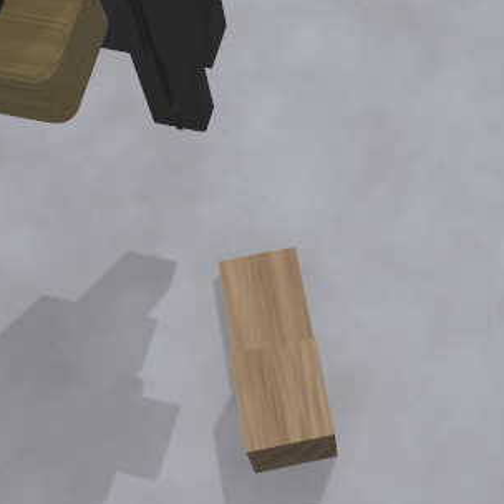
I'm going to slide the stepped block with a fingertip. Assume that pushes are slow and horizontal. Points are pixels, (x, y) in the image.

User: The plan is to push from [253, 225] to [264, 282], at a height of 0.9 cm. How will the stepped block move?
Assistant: It slides along with almost no turn.

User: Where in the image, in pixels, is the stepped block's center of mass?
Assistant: [279, 377]

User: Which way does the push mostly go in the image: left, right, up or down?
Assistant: down
